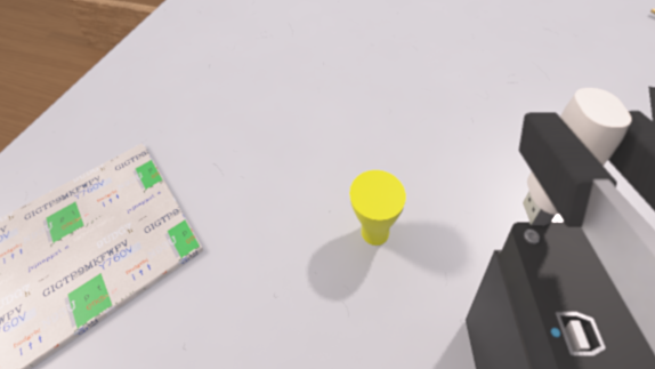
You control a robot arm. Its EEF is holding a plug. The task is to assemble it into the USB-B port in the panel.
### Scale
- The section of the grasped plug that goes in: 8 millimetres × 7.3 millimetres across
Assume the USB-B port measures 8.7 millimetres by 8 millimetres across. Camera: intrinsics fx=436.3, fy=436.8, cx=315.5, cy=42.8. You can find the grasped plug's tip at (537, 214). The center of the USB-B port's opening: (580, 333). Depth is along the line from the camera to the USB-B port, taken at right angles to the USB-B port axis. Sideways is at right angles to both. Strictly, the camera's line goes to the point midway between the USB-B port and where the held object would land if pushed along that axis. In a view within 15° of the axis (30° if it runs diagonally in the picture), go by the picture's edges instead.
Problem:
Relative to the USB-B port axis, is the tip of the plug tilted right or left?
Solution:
Left
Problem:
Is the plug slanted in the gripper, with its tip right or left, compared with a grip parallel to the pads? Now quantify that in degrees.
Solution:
4° left
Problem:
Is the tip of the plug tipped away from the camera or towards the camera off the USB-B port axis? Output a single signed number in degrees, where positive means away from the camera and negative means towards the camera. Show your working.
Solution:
Tip at (537, 214)
50 mm back along its center line: (599, 111)
If it were straight, that would be at (587, 112)
The difference has a component of 6.3 px away from the camera
At about 2.57 px/mm, that's 6.3 / 2.57 = 2.5 mm
Its top leans asin(2.5 / 50) = 3° that way, so its tip points towards the camera
Final answer: -3
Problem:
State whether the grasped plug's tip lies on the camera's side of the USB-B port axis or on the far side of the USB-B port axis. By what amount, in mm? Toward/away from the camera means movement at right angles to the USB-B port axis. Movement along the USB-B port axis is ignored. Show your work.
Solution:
Tip at (537, 214), USB-B port at (580, 333)
Gap along the axis ≈ 0.4 mm
Pushed straight in, it lands at (536, 214)
Its miss has a component of 68.7 px away from the camera
Scale that way ≈ 2.79 px/mm
Offset = 68.7 / 2.79 = 24.6 mm
Final answer: 24.6 mm to the far side
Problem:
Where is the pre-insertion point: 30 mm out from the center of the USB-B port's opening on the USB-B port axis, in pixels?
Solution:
(623, 285)
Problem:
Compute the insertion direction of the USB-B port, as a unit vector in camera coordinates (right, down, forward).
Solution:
[0.05, 0.78, 0.62]
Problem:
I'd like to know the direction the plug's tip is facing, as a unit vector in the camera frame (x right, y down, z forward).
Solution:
[-0.01, 0.78, 0.62]
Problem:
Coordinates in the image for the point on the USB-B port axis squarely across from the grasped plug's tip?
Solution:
(581, 332)
